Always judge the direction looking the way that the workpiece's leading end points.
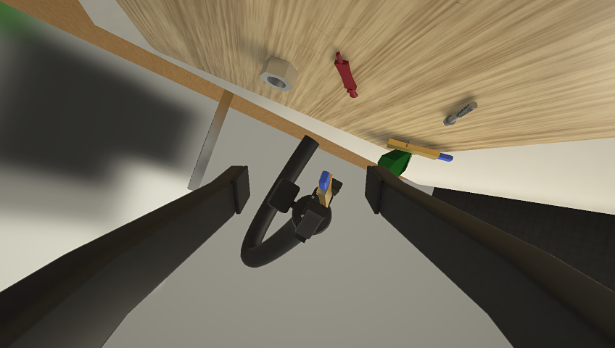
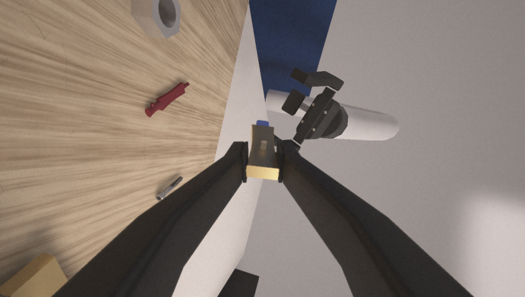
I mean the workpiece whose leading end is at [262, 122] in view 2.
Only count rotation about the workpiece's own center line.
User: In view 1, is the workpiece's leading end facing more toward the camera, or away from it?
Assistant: toward

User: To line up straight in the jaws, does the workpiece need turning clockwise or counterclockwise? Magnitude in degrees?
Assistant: counterclockwise, 8°
